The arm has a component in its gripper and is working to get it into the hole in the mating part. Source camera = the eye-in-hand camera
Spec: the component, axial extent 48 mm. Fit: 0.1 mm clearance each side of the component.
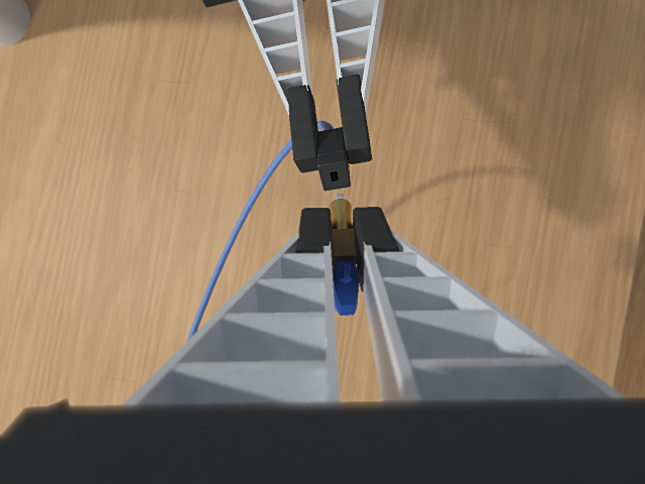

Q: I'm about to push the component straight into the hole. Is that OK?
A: Not yet. Turn the component 10.9° counterclockwise, as seen from its rear end. Move the component 1.4 mm left. Then push it straight in.
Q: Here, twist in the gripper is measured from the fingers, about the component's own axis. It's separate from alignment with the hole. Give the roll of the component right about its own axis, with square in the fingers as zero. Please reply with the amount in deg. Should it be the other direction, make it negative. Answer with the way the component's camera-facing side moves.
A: 0.0
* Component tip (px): (339, 197)
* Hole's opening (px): (334, 176)
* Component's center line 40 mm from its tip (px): (345, 287)
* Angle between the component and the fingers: 23.2°
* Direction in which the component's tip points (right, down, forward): [-0.02, -0.73, 0.69]
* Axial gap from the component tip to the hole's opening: 12.5 mm
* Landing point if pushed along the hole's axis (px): (338, 176)
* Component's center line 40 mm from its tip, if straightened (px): (344, 287)
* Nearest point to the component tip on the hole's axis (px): (335, 198)
